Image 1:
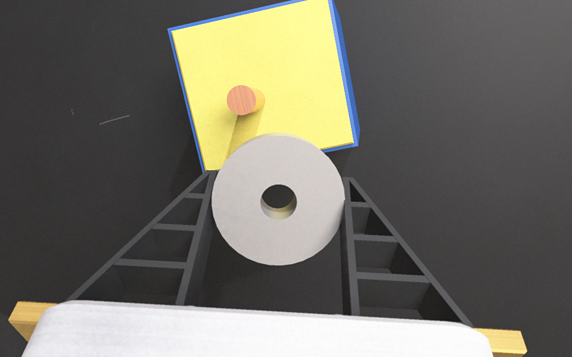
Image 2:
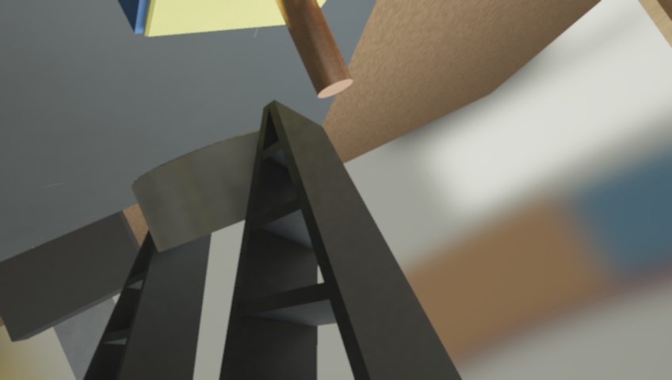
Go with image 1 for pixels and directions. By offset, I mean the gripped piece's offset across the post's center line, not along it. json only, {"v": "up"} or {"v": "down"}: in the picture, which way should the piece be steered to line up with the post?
{"v": "up"}
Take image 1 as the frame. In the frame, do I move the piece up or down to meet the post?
up
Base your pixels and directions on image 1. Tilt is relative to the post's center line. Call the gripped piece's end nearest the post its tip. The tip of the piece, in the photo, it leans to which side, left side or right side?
left
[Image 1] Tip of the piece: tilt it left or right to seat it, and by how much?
Right by 4°
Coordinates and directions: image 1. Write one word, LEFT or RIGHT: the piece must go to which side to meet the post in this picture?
LEFT
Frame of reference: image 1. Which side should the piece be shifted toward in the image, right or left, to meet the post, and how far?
Left, 13.8 mm
